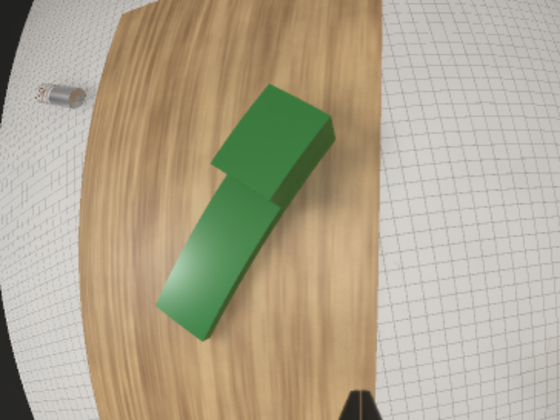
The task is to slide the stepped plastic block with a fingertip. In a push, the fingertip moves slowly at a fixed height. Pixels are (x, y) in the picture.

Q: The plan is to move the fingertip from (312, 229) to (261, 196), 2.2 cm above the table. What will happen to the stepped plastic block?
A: It slides along with almost no turn.
